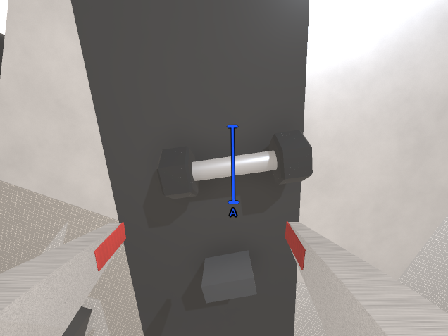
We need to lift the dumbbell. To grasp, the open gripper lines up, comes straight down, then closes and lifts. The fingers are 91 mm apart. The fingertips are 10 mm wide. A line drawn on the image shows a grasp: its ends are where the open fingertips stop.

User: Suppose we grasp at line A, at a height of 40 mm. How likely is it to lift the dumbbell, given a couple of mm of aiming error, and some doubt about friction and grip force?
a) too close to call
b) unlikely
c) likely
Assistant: b
